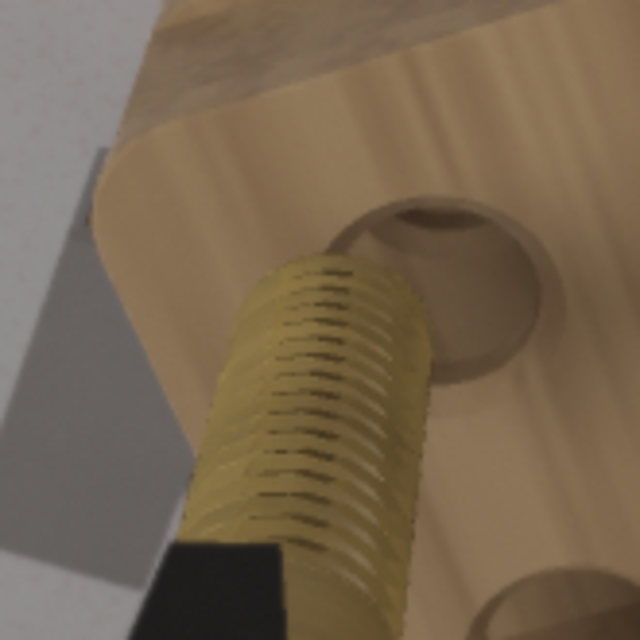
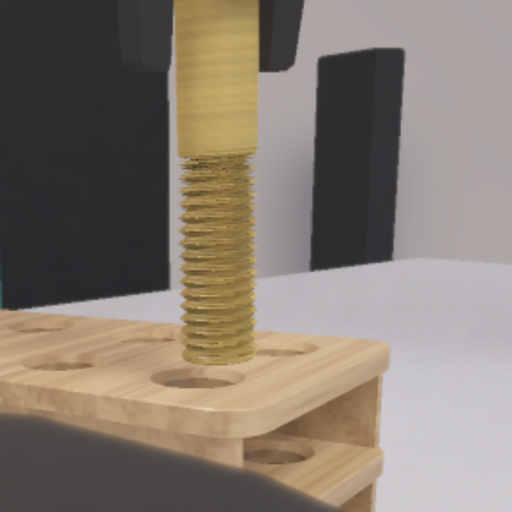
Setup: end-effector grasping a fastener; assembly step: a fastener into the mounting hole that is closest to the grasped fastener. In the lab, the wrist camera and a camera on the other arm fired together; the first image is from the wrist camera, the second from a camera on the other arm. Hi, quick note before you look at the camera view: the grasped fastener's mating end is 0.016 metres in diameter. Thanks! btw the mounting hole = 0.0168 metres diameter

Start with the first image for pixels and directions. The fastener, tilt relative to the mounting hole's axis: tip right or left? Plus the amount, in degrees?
1.5 degrees right
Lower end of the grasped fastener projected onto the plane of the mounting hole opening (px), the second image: (218, 384)
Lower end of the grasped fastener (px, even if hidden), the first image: (335, 338)
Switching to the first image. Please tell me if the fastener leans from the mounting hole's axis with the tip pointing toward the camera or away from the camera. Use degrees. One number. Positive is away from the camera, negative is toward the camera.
2.2
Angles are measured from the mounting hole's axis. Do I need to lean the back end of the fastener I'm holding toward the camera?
No.
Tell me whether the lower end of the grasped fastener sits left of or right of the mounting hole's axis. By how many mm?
7.8 mm left
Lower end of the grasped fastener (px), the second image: (218, 356)
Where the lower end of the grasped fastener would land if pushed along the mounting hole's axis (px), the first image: (340, 300)
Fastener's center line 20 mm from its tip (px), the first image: (308, 476)
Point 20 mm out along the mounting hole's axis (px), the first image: (429, 449)
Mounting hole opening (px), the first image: (437, 310)
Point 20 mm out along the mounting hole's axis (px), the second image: (197, 285)
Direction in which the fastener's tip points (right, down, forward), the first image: [-0.01, -0.41, 0.91]
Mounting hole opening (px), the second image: (197, 377)
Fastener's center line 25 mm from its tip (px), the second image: (217, 236)
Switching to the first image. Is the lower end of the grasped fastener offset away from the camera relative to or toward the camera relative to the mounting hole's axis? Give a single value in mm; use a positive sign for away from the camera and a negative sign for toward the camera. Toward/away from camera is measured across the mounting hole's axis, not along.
0.0
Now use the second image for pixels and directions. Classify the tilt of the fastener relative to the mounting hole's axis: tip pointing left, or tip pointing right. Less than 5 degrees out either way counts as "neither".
neither
